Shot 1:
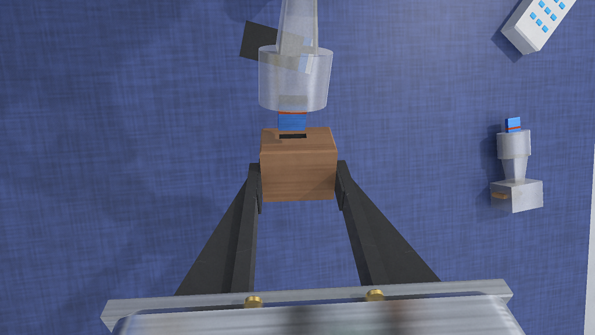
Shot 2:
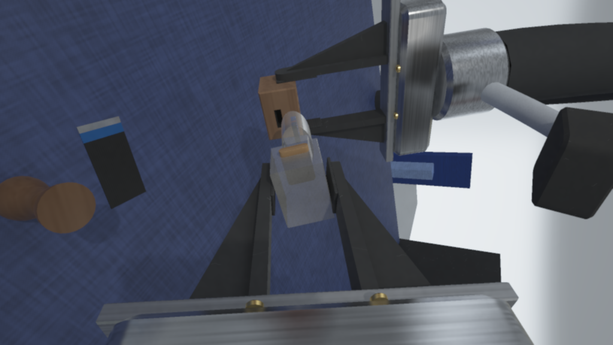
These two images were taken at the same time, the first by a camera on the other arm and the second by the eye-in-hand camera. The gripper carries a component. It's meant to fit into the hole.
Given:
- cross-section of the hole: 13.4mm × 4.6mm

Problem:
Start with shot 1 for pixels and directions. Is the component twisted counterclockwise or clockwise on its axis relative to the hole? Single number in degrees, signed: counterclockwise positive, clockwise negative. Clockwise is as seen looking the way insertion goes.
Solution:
4
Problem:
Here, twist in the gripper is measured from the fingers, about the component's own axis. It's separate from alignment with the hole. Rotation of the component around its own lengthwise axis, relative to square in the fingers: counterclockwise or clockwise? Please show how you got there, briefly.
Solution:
Across its tip, its midline runs from (278, 128) to (303, 128)
Square in the fingers, that would run from (278, 127) to (303, 130)
So it's rolled about 13° counterclockwise
=> counterclockwise
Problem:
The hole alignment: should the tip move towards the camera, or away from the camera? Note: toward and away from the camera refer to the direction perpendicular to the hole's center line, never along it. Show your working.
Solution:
Shot 1: tip at (291, 128), hole at (292, 136)
Shot 2: tip at (295, 124), hole at (279, 118)
Let g be the gap along the axis, d the offset away from shot 1's camera, and s the offset to the right in shot 1
s ≈ -0.7 mm
In shot 1 it looks 3.2 mm out along the axis: 0.88 g + 0.48 d = 3.2
In shot 2 it looks 10.3 mm across the axis (right is positive): -0.99 d - 0.14 s = 10.3
Solving: g = 9.3 mm, d = -10.3 mm
=> away
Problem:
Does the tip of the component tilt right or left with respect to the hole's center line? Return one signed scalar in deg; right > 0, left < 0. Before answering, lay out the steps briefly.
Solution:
Tip at (291, 128)
30 mm back along its center line: (295, 59)
If it were straight, that would be at (290, 58)
The difference has a component of 5.3 px right
At about 2.59 px/mm, that's 5.3 / 2.59 = 2.0 mm
Its back end leans asin(2.0 / 30) = 4° that way, so its tip points left
=> -4
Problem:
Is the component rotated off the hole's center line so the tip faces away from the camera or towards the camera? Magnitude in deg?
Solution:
away, 1°
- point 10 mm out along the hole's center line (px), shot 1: (292, 117)
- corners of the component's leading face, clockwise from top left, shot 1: (278, 127), (303, 127), (304, 130), (278, 130)
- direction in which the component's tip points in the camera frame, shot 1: [-0.07, 0.81, 0.58]
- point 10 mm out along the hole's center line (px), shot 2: (279, 125)
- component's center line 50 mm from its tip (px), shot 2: (299, 163)
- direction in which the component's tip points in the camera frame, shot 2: [-0.08, -0.54, 0.84]
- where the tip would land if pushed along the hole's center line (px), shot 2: (294, 118)
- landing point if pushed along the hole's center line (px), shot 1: (291, 146)
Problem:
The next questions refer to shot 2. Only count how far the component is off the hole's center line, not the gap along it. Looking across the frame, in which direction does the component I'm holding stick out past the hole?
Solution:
To the right.
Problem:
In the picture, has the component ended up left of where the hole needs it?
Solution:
No
